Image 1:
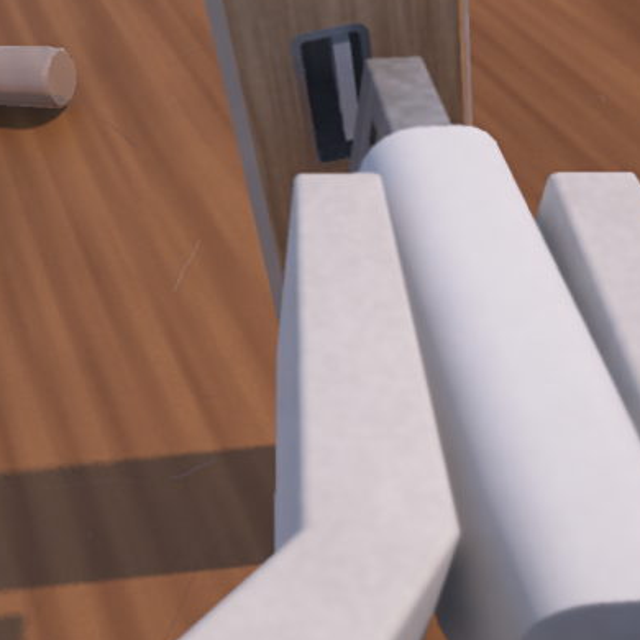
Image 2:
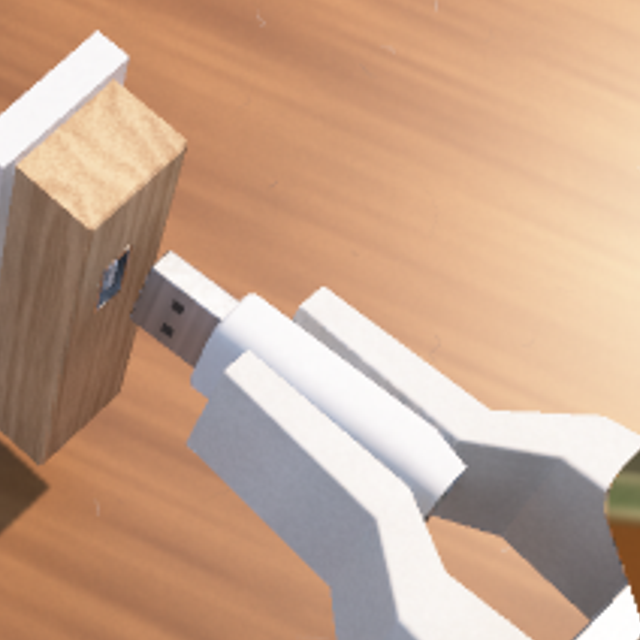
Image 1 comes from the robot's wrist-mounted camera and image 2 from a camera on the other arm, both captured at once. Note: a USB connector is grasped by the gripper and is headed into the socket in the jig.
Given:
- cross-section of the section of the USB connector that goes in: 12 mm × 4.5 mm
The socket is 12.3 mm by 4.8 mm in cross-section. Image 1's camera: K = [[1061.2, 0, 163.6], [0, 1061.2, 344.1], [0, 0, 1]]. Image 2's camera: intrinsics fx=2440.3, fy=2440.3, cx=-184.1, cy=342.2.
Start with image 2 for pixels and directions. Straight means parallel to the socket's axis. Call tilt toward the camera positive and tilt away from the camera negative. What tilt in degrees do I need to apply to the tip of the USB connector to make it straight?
-2°

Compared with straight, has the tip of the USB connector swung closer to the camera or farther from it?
closer
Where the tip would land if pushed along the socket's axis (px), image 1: [375, 95]
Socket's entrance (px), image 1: [338, 100]
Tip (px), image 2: [148, 284]
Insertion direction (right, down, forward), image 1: [0.00, -0.73, 0.69]
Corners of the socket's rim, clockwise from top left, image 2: [105, 270], [129, 247], [119, 289], [95, 310]
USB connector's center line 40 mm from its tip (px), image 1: [534, 538]

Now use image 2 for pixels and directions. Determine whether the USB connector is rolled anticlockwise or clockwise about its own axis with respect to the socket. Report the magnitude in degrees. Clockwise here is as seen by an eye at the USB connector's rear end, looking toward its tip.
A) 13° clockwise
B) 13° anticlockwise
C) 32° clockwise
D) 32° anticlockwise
A

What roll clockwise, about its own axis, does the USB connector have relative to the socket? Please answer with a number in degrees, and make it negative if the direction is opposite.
13

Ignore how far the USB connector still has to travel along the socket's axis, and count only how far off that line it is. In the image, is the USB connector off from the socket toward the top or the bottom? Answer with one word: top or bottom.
top

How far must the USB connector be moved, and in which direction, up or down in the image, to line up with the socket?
2.7 mm down

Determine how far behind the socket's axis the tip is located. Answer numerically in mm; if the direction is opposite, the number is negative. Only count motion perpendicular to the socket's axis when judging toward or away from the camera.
1.5

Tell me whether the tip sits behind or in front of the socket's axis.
Behind
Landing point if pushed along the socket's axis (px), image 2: [128, 266]
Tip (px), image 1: [382, 122]
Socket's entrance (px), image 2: [112, 279]
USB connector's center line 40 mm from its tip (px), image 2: [389, 467]
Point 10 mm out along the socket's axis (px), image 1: [352, 174]
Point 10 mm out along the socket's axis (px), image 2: [167, 327]

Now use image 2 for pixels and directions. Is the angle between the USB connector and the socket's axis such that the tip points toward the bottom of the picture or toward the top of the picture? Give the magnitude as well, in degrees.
Down, 4°

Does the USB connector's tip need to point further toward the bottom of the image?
No
